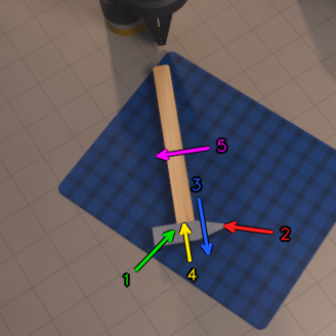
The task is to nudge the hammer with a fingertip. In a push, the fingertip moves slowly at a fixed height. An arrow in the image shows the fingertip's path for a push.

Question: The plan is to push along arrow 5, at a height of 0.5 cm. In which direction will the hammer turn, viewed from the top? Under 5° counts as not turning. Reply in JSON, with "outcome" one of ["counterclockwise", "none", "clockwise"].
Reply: {"outcome": "counterclockwise"}
